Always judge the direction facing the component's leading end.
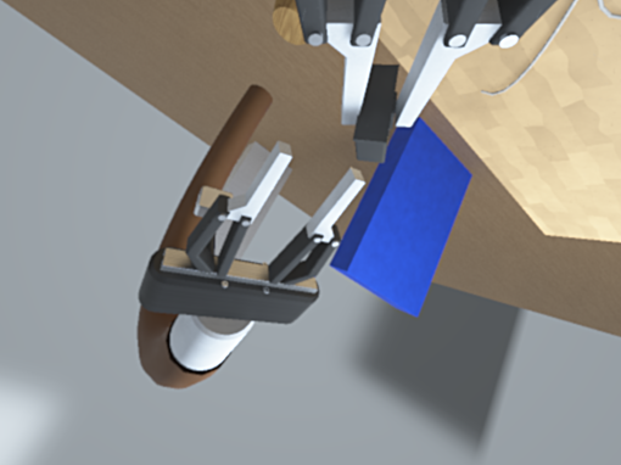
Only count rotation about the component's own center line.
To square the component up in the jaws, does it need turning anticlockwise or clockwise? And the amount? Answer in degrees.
clockwise, 9.0 degrees
